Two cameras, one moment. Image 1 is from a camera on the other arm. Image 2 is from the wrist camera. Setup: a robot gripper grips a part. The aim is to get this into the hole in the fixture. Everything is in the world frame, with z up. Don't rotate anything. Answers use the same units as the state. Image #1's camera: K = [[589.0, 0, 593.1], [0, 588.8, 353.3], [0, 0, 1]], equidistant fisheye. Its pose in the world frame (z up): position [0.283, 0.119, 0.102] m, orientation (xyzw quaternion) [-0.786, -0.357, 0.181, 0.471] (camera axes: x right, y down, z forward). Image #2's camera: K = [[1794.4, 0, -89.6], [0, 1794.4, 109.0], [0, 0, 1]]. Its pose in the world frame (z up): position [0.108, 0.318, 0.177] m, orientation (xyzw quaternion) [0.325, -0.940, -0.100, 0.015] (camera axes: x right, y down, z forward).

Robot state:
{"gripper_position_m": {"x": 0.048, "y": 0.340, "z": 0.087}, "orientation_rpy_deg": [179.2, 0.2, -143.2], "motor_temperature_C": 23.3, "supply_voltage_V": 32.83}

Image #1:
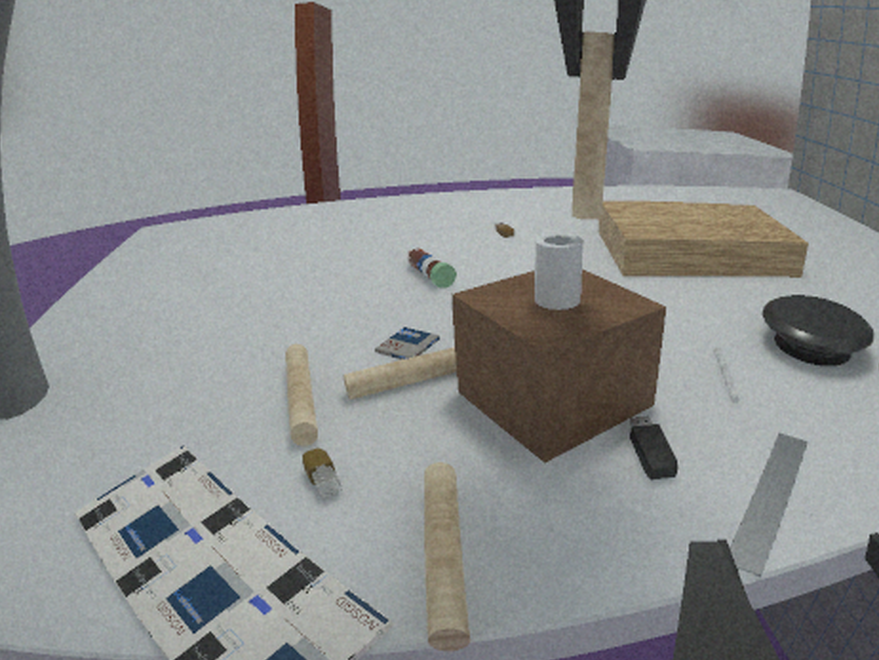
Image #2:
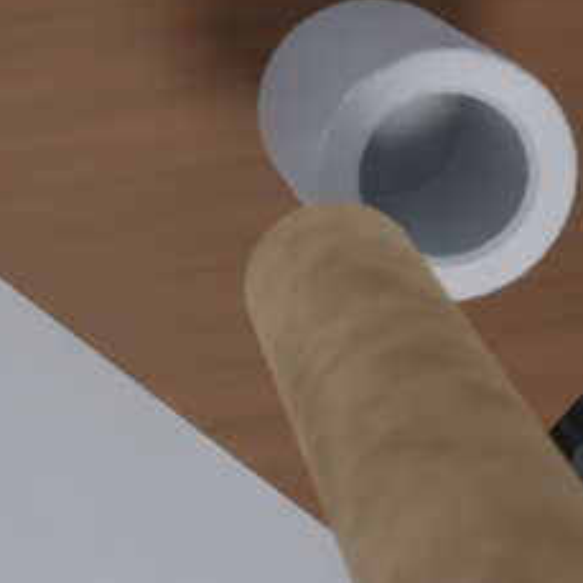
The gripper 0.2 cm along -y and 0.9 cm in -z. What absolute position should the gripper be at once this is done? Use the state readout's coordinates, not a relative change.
{"x": 0.048, "y": 0.338, "z": 0.078}
